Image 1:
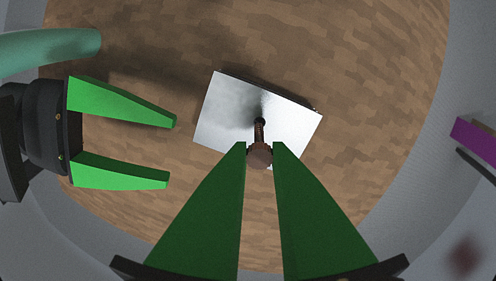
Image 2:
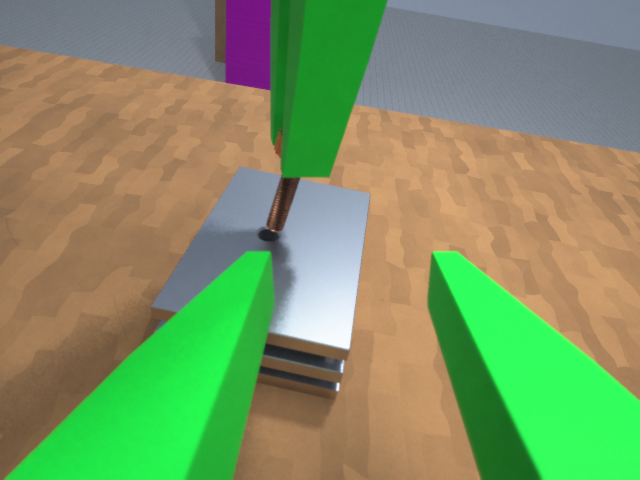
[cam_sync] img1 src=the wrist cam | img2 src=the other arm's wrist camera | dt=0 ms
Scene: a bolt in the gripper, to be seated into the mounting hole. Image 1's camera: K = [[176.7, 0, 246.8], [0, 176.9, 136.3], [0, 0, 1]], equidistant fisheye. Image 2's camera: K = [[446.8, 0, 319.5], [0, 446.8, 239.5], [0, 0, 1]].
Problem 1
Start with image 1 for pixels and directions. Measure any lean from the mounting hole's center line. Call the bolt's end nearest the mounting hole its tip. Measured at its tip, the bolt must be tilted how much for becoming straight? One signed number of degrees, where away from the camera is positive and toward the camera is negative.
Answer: +10°
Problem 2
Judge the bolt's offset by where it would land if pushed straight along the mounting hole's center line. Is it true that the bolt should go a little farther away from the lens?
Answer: No
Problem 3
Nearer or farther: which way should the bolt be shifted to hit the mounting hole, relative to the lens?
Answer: Nearer
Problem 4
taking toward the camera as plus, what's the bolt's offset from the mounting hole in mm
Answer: -2.2 mm
